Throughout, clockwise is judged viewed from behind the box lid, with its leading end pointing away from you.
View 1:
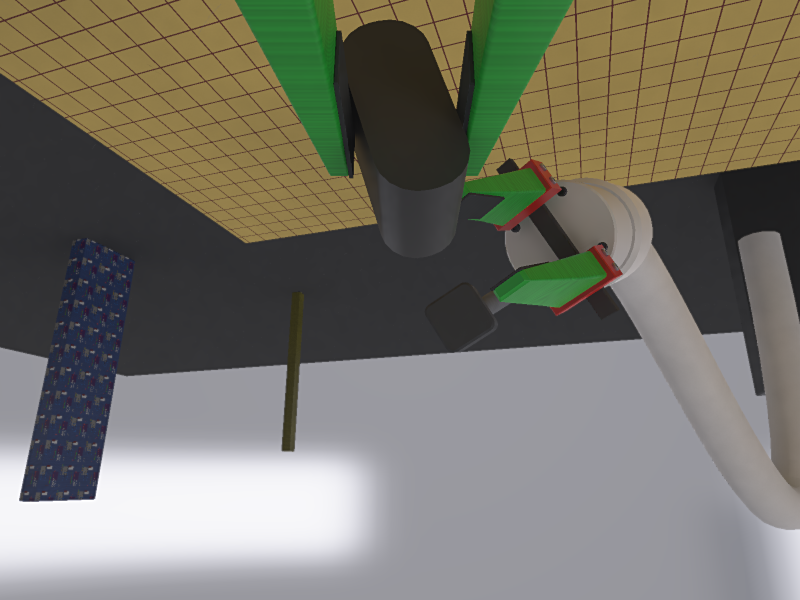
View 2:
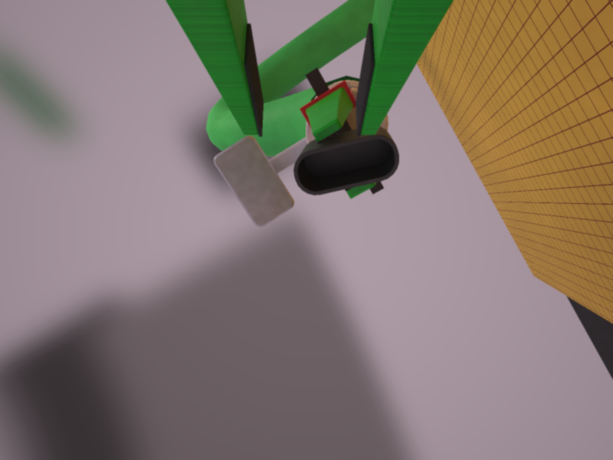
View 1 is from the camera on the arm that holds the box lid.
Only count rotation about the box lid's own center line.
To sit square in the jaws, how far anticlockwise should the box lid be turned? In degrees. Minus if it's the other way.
-17
